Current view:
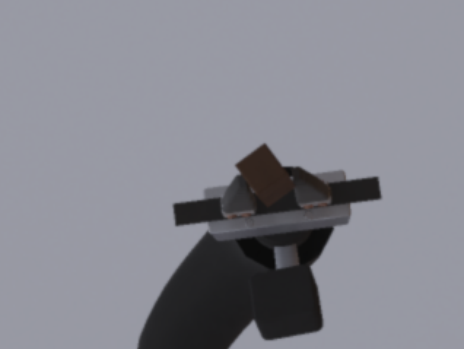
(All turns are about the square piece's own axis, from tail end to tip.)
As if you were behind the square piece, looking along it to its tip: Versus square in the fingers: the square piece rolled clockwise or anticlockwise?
clockwise
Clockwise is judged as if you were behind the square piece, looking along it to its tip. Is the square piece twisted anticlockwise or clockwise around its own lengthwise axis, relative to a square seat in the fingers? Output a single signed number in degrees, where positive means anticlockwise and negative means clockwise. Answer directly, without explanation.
-28
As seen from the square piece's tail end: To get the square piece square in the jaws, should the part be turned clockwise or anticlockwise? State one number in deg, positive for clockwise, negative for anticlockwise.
-28
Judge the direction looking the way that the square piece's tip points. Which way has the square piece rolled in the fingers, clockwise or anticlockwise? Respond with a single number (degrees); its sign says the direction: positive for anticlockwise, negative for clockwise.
-28
